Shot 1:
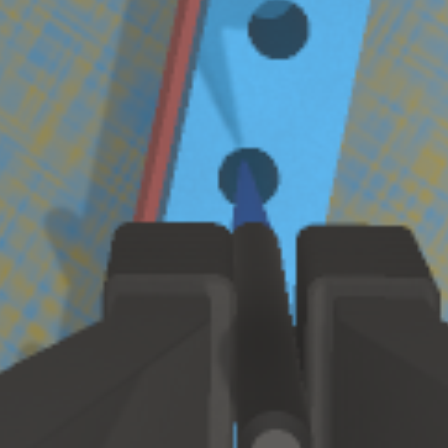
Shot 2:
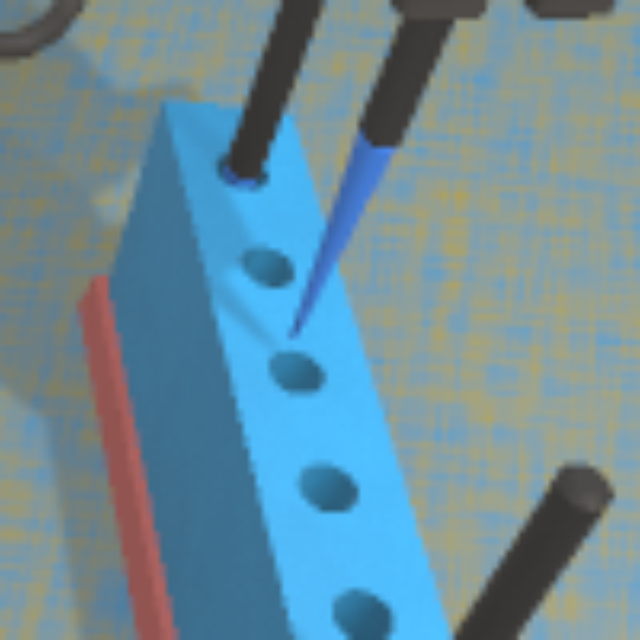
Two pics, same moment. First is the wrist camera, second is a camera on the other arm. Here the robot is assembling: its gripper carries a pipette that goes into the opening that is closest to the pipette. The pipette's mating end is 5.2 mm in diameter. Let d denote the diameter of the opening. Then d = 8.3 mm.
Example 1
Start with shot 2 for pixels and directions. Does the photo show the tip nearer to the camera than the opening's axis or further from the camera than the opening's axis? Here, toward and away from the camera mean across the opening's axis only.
further

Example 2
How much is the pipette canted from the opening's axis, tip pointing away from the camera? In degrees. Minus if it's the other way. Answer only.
0

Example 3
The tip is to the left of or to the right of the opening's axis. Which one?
left

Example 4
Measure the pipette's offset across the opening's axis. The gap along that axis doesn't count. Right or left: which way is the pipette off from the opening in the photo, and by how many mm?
Left, 2.4 mm
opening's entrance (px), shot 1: (248, 178)
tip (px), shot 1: (243, 164)
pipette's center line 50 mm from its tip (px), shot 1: (257, 288)
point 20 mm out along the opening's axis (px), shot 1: (253, 220)
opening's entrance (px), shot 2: (296, 372)
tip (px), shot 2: (292, 337)
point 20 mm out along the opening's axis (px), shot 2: (341, 269)
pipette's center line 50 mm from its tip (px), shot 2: (418, 42)
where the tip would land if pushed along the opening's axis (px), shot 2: (284, 358)
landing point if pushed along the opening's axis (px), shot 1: (243, 156)
